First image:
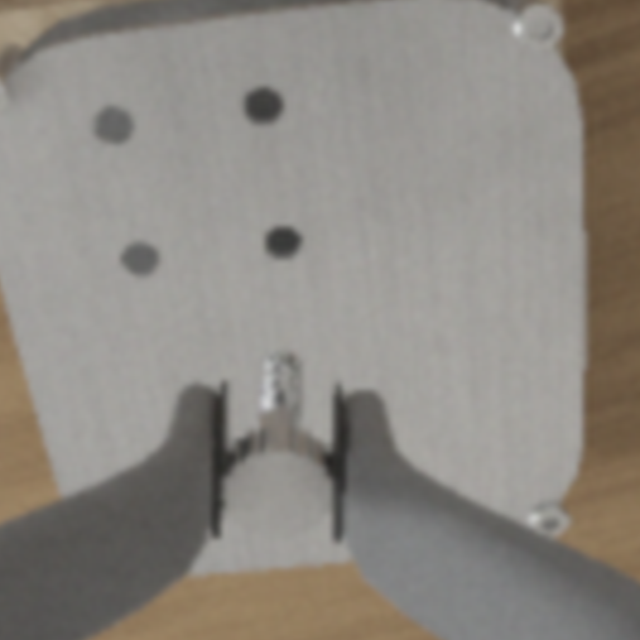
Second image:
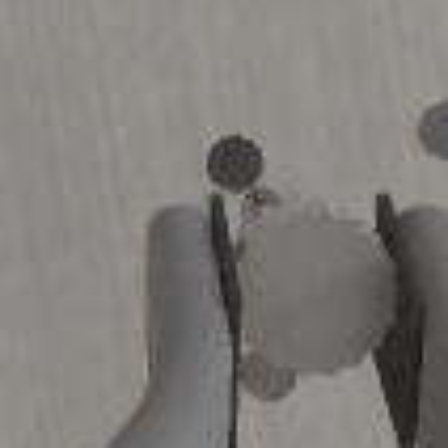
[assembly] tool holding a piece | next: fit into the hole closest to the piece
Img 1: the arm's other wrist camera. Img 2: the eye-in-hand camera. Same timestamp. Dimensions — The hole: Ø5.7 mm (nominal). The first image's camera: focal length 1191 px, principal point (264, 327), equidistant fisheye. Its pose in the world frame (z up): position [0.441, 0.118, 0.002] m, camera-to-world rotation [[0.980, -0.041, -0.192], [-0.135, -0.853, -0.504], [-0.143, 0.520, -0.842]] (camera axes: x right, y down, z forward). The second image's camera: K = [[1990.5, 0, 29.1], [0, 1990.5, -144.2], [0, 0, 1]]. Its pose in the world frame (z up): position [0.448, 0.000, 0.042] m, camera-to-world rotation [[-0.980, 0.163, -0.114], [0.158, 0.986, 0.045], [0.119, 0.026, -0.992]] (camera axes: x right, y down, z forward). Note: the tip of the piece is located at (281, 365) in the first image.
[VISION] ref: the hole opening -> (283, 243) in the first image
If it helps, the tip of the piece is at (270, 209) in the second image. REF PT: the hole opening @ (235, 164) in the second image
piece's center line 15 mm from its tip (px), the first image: (279, 436)
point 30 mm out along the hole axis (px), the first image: (281, 354)
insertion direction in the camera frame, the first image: [0.02, -0.51, 0.86]
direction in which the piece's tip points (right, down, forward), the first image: [0.02, -0.51, 0.86]
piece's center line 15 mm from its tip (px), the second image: (294, 255)
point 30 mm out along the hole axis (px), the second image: (272, 237)
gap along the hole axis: 29.2 mm
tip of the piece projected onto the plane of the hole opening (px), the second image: (234, 143)
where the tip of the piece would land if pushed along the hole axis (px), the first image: (283, 256)

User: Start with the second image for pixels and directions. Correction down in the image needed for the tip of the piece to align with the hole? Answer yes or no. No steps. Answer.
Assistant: yes

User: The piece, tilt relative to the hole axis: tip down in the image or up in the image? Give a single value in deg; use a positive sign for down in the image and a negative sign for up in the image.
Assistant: 0
